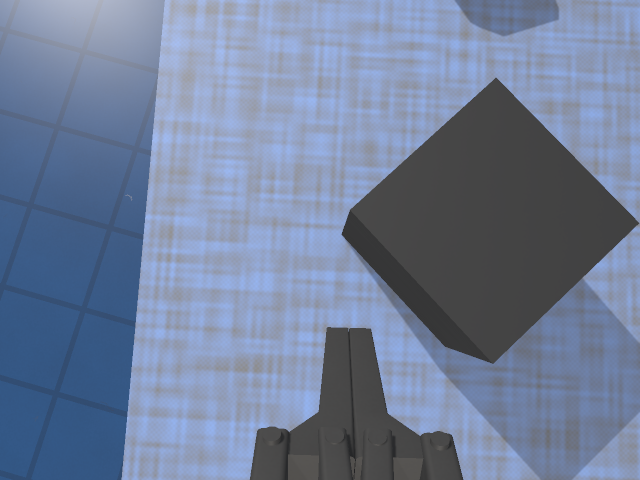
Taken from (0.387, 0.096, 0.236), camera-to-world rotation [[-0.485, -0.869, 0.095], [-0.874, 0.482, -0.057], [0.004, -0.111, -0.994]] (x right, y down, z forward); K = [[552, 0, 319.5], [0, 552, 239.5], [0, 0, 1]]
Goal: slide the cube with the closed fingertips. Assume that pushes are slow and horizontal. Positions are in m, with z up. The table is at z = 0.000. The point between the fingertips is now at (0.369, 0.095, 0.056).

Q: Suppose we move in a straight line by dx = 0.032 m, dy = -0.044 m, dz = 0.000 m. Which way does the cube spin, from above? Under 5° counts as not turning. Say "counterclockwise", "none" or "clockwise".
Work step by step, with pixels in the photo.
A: The push goes from (347, 350) to (415, 200).
In the photo, it goes mostly up.
The center of mass is at (467, 229). Projected to the push's height, it's at (486, 220).
The push's line passes left of the center of mass.
Pushing up, left of the center of mass, turns it clockwise.
Answer: clockwise

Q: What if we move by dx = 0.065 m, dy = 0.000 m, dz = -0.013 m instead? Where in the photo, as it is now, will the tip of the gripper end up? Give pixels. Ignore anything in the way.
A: (256, 184)

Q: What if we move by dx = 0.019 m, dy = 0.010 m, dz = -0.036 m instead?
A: (296, 310)

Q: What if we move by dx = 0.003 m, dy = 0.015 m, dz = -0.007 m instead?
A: (303, 362)

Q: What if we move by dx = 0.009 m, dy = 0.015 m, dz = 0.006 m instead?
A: (294, 350)

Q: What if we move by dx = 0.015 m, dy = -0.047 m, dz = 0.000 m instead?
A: (450, 239)

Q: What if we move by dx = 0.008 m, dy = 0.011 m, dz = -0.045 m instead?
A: (309, 336)

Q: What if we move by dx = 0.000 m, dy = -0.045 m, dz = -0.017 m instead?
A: (455, 283)
